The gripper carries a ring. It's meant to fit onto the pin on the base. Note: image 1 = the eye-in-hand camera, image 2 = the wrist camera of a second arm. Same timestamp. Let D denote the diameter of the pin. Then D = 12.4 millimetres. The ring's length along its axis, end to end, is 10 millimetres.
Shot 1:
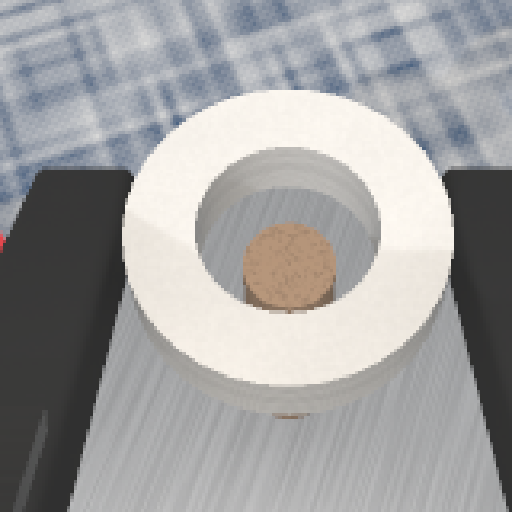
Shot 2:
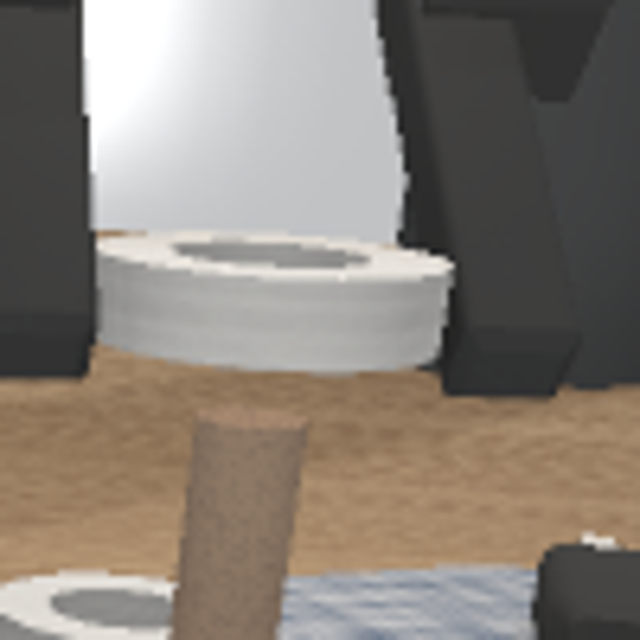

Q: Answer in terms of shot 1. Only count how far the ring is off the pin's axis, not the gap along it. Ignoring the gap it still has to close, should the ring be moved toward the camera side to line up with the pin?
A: No

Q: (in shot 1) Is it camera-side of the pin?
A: Yes.

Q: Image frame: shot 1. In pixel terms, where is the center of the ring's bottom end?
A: [288, 263]

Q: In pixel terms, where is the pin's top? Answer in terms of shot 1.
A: [289, 264]

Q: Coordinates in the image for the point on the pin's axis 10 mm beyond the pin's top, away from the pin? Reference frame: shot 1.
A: [289, 230]

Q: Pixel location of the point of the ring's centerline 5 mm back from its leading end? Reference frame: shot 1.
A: [288, 245]

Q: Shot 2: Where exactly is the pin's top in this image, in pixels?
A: [252, 418]

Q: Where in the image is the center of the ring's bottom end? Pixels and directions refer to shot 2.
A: [257, 341]

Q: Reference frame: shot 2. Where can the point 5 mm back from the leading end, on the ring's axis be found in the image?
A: [263, 298]

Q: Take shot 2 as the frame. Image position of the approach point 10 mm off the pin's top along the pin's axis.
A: [264, 331]

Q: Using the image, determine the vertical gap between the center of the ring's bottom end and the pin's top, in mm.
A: 8.2

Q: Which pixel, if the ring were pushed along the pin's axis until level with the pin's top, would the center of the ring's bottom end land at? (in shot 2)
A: [247, 411]

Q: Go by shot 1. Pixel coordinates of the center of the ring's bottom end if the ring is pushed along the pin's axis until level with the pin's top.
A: [288, 290]
